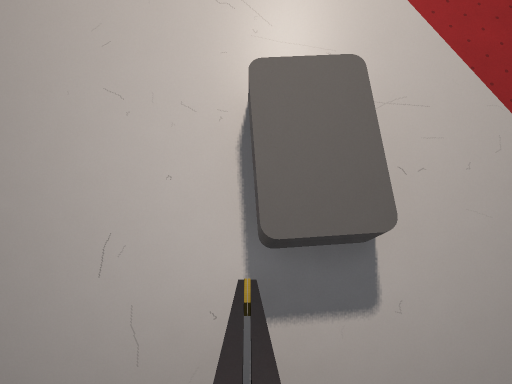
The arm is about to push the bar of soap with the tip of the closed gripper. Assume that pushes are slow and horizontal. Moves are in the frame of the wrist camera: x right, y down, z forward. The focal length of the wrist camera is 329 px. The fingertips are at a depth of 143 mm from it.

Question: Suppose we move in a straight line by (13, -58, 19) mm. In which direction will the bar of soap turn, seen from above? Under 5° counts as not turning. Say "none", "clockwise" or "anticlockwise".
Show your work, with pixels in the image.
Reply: The push goes from (247, 284) to (275, 155).
In the image, it goes mostly up.
The center of mass is at (312, 149).
The push's line passes left of the center of mass.
Pushing up, left of the center of mass, turns it clockwise.
Answer: clockwise
